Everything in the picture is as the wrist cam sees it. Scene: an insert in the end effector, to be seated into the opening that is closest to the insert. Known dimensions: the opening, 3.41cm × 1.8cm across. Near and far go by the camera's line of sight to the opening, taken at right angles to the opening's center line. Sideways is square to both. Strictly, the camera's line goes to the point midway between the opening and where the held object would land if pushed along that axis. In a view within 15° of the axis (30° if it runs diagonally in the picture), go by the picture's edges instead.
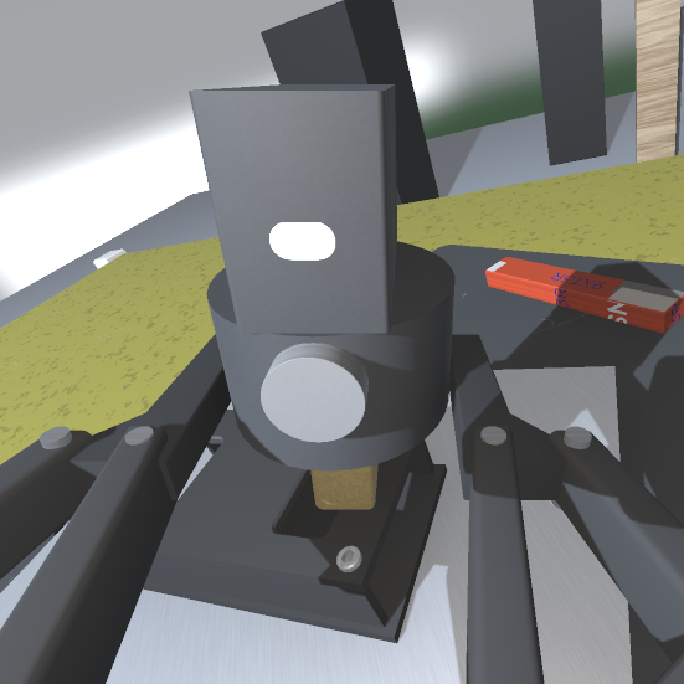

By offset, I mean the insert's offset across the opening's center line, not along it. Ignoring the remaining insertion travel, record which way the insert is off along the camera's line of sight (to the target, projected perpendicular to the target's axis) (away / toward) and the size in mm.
Toward, 8.2 mm
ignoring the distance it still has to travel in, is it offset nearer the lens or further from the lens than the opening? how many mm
nearer the lens, 8.2 mm
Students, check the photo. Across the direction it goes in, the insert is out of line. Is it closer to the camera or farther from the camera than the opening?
Closer
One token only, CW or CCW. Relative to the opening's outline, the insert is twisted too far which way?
CCW
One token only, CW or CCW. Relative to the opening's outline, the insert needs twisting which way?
CW
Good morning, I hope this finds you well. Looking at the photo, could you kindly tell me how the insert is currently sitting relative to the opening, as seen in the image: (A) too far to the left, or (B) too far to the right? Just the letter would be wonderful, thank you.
B
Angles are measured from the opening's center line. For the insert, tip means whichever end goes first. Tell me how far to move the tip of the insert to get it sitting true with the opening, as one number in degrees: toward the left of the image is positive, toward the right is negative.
-16°
